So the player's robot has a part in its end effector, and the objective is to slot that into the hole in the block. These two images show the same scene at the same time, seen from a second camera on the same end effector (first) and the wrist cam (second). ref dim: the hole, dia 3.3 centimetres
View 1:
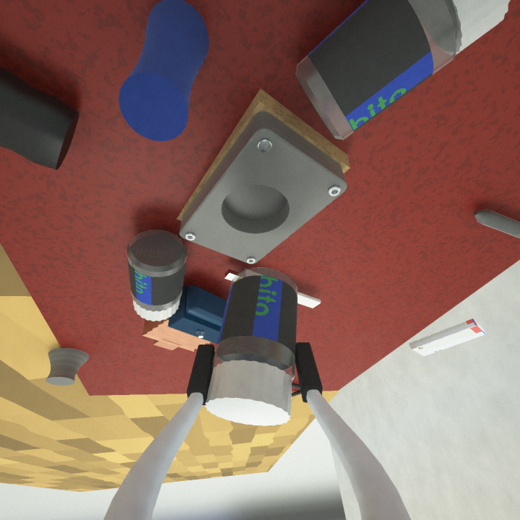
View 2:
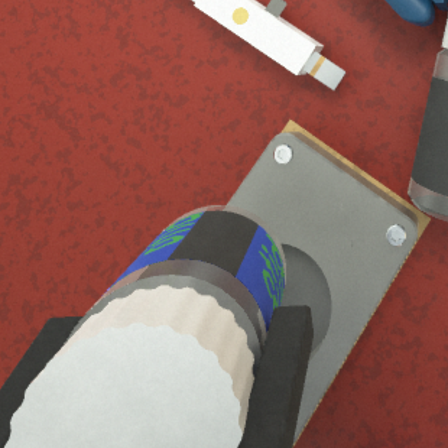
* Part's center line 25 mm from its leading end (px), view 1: (258, 334)
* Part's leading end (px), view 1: (264, 286)
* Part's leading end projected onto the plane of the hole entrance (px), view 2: (258, 243)
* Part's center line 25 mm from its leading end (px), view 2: (186, 330)
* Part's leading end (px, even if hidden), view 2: (216, 274)
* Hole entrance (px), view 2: (270, 309)
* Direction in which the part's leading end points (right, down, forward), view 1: [0.12, -0.73, 0.68]
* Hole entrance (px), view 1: (255, 211)
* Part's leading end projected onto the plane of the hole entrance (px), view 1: (262, 233)

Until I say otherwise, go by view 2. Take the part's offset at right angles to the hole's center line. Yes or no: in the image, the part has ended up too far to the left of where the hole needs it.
Yes

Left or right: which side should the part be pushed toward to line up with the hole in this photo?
right

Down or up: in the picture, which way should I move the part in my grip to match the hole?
down

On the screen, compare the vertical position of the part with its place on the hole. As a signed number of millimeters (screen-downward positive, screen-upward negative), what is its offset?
-16.3 mm
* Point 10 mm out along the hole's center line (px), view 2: (259, 322)

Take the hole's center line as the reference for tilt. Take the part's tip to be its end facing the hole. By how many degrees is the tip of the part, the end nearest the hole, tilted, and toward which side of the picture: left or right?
9° to the left

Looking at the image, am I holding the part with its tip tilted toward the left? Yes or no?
Yes

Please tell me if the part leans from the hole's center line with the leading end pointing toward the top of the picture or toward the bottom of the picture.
Up

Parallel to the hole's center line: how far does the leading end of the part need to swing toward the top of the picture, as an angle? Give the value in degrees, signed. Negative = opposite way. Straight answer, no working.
-7

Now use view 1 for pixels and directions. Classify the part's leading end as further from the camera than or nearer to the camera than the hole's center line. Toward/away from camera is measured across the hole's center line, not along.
Further

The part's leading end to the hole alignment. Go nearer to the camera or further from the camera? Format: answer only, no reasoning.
Nearer
